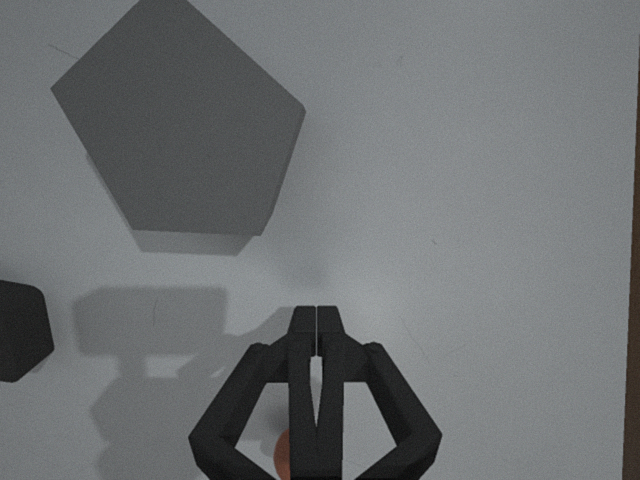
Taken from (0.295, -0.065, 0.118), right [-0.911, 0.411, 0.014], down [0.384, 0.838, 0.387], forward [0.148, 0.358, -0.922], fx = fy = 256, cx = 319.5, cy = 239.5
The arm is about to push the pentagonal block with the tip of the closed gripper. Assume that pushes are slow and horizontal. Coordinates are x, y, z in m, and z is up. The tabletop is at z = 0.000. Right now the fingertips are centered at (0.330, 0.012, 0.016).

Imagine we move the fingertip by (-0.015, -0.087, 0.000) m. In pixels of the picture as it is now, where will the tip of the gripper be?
(254, 128)

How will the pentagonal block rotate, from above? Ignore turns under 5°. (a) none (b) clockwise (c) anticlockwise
c

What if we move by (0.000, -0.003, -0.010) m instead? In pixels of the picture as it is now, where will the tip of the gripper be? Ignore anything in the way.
(314, 300)
